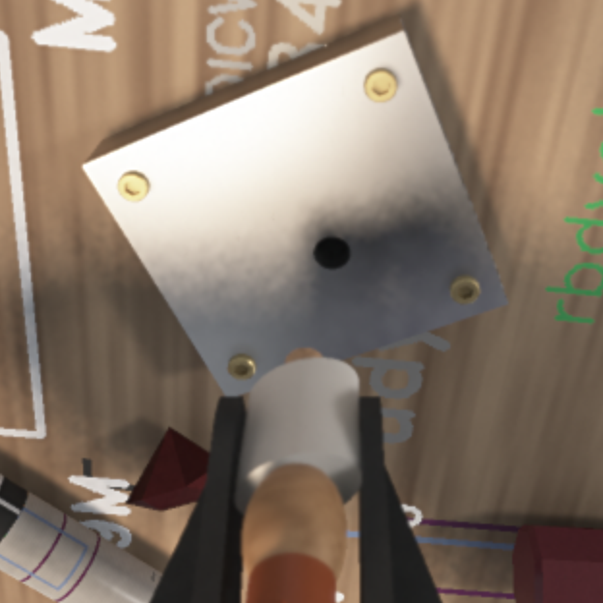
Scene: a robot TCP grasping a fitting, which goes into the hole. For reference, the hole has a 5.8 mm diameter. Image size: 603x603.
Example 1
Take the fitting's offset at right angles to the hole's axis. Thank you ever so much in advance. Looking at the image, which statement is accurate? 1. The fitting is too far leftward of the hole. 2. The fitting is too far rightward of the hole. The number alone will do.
1
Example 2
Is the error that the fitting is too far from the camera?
Yes
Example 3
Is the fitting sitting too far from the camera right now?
Yes
